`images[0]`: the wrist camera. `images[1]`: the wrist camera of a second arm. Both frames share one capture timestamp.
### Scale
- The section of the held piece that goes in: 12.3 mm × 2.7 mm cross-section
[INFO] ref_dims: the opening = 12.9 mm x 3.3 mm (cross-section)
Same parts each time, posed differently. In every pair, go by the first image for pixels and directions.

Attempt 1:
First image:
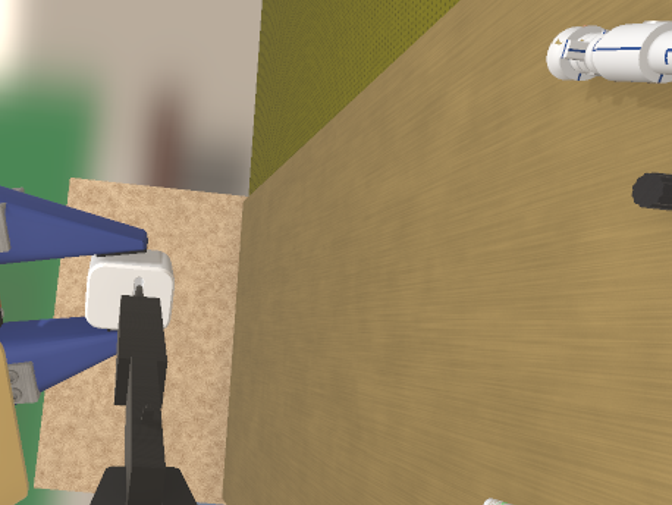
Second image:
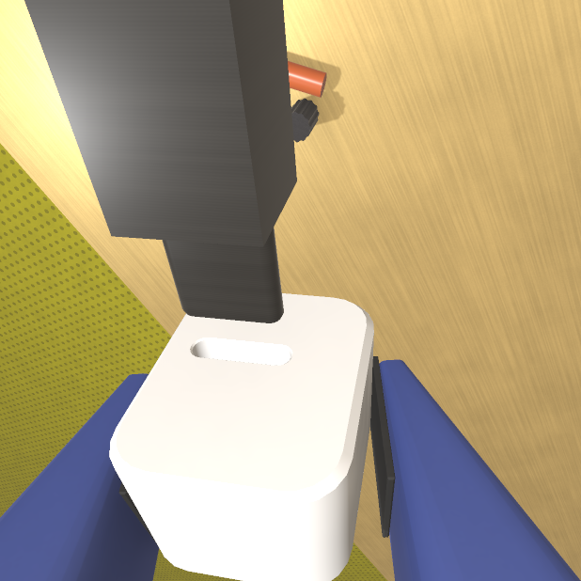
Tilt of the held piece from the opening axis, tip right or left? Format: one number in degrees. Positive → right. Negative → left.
-0.1
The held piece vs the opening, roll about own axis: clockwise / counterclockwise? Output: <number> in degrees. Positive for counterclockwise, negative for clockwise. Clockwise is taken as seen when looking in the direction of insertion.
0.0
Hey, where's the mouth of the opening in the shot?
[137, 293]

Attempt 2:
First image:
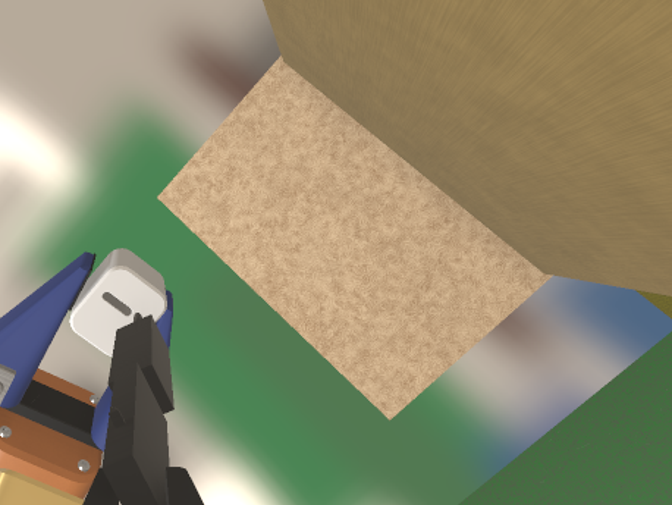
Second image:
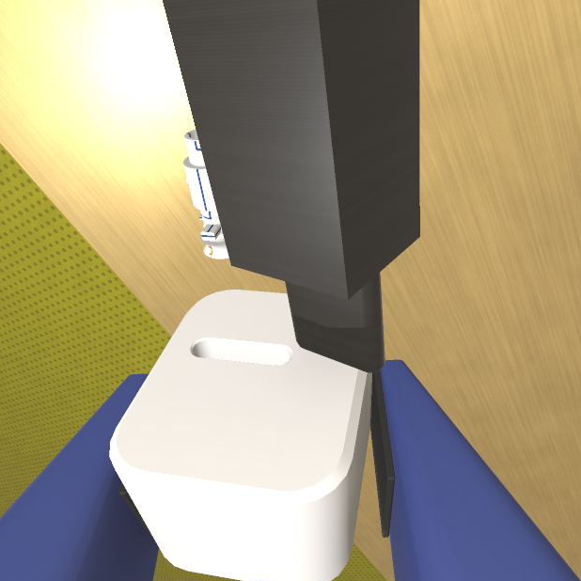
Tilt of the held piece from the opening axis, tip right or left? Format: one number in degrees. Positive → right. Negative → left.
1.7
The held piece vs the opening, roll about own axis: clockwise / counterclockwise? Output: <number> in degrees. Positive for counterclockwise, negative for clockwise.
-25.4
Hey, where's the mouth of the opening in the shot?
[117, 304]

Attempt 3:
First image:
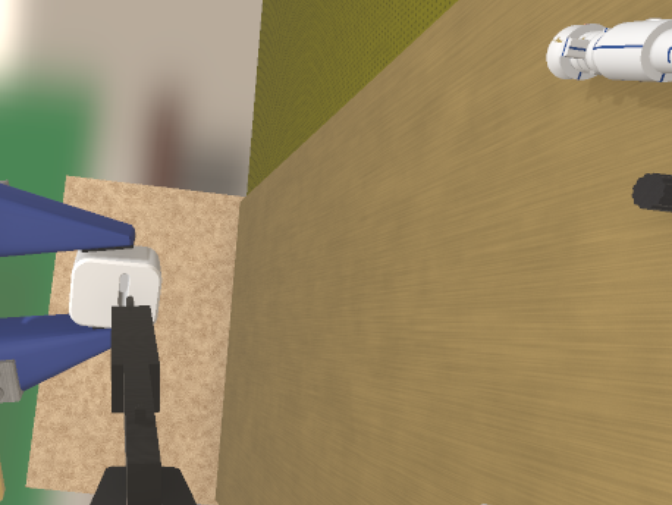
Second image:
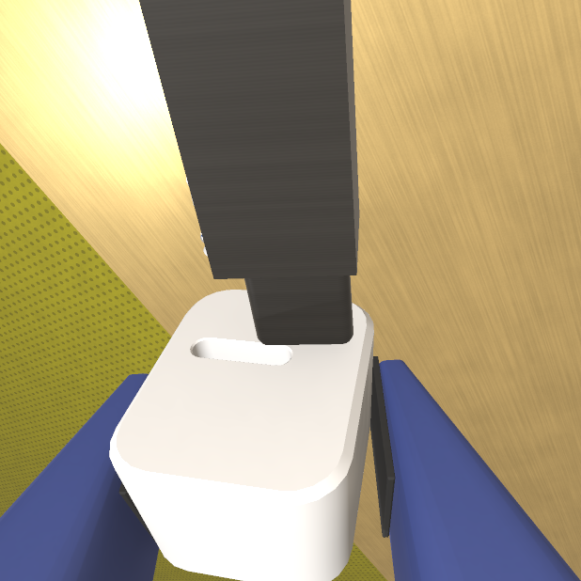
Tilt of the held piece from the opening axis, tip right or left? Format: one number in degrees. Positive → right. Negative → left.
-1.7
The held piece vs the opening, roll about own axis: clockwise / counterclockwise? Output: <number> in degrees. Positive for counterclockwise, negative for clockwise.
6.5
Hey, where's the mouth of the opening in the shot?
[123, 290]
